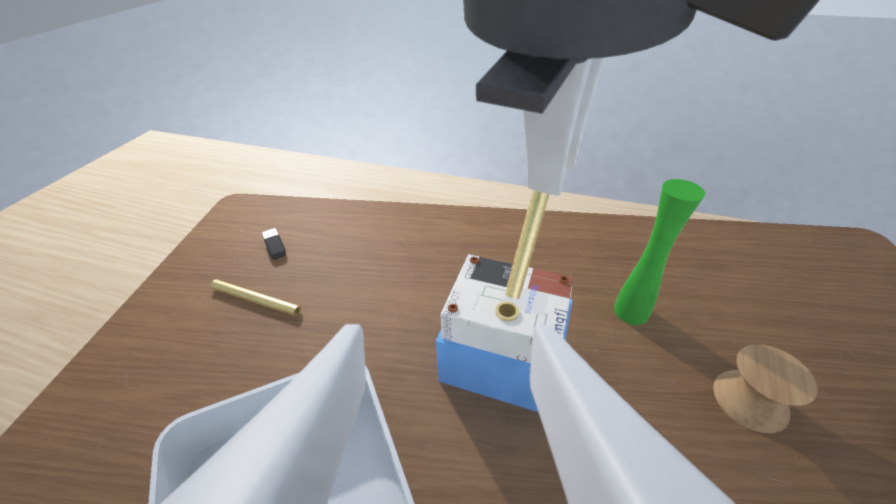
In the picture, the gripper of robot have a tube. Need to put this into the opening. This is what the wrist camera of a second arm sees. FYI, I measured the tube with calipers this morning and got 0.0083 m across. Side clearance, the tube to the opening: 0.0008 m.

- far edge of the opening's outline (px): [508, 303]
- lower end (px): [512, 295]

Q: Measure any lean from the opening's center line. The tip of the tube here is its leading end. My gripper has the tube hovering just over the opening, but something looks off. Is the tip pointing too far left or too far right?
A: Too far left.

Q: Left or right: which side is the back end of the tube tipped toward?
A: Right
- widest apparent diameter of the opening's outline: 18 px
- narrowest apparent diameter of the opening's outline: 14 px
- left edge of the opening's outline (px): [498, 308]

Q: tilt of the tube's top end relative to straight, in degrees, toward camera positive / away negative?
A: -27.0°

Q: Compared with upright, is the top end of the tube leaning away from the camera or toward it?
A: away
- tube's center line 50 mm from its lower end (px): [537, 204]
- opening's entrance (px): [507, 310]
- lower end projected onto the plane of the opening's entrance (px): [510, 312]
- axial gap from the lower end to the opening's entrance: 13.6 mm

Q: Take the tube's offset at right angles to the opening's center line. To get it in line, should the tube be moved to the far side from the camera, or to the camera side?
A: To the far side from the camera, 1.1 mm.

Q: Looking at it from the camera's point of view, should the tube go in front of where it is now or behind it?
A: behind
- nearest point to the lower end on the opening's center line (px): [509, 293]
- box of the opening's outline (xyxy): [498, 303, 516, 317]
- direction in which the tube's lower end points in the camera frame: [-0.21, 0.94, 0.29]
